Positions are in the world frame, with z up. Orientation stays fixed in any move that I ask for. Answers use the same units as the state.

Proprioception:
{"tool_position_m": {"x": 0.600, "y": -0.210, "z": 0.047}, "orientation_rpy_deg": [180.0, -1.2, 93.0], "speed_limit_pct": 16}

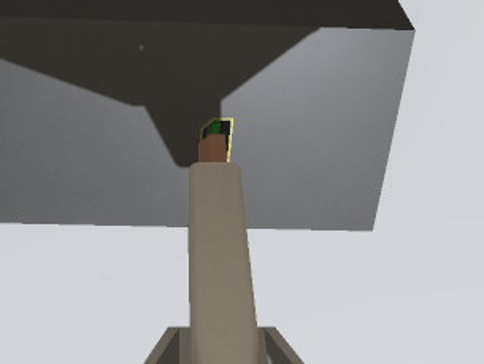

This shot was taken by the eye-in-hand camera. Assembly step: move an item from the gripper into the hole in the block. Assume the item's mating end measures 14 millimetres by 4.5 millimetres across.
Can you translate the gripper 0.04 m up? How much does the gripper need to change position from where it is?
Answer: {"x": 0.000, "y": 0.000, "z": 0.040}
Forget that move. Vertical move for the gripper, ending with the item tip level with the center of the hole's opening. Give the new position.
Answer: {"x": 0.600, "y": -0.210, "z": 0.044}
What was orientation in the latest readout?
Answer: [180.0, -1.2, 93.0]
